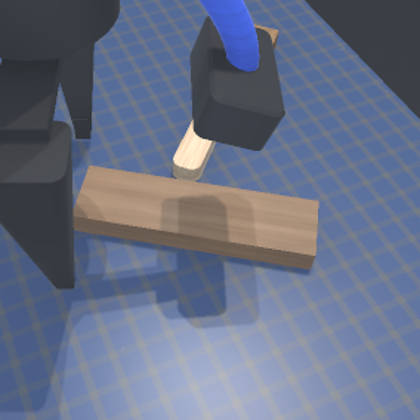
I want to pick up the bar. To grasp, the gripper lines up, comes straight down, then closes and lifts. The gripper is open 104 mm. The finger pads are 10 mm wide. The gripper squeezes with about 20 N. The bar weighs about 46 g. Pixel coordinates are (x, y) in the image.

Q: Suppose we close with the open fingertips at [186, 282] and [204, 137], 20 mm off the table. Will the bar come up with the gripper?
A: No.
